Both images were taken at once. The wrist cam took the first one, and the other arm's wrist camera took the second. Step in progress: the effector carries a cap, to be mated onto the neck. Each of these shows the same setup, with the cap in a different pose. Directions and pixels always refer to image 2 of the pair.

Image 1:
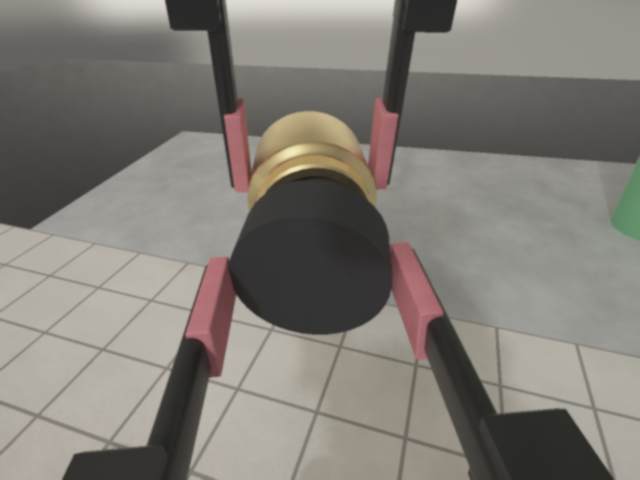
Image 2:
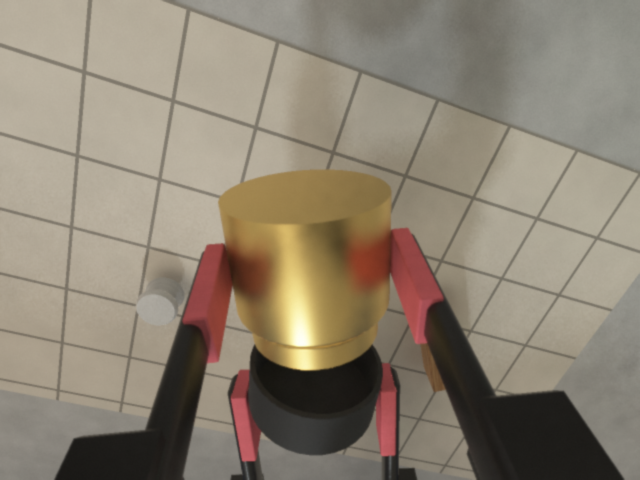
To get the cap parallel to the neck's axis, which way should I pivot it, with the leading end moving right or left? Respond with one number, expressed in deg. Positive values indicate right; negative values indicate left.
-9

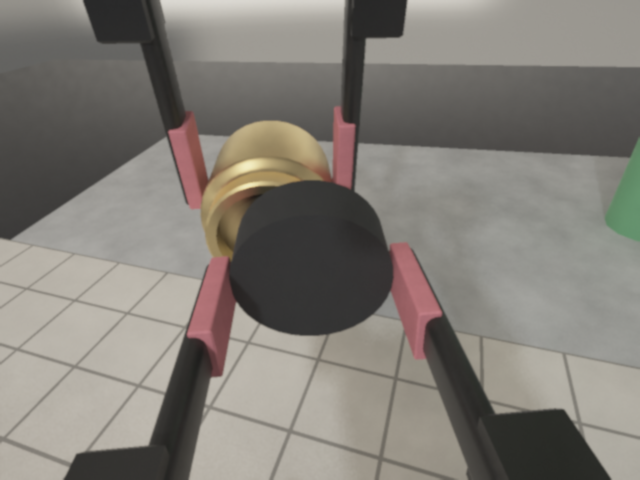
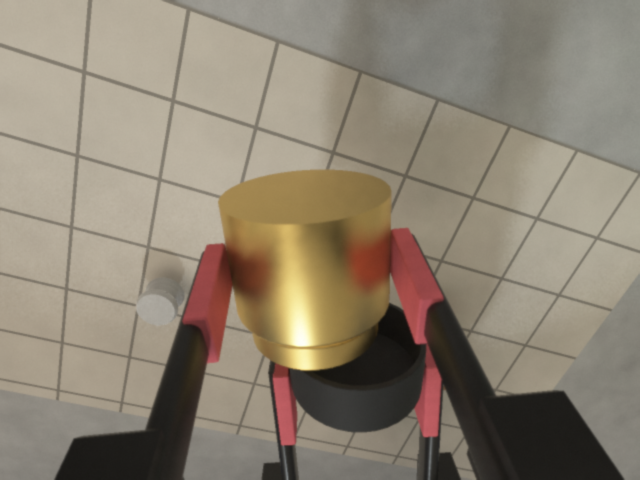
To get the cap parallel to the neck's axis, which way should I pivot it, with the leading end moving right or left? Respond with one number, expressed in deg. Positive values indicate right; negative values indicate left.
-2

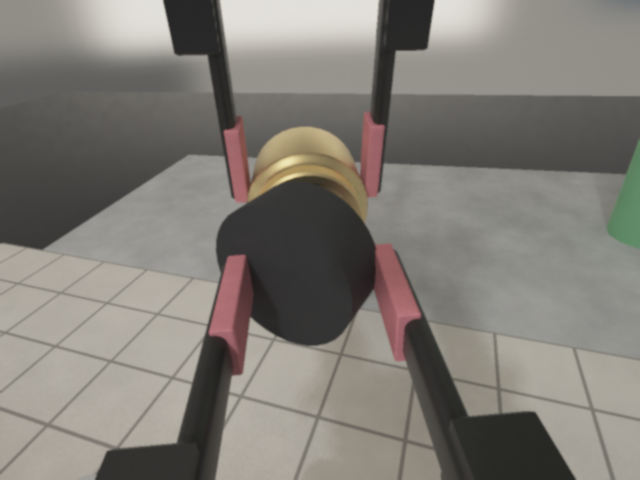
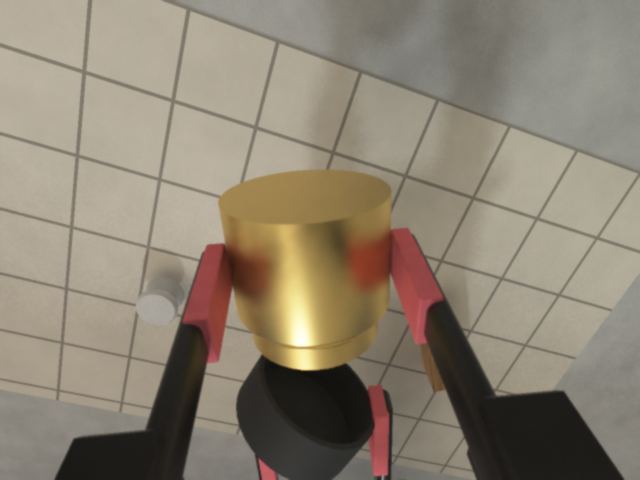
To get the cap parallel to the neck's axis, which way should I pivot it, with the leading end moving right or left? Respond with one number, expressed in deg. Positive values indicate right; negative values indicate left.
-33
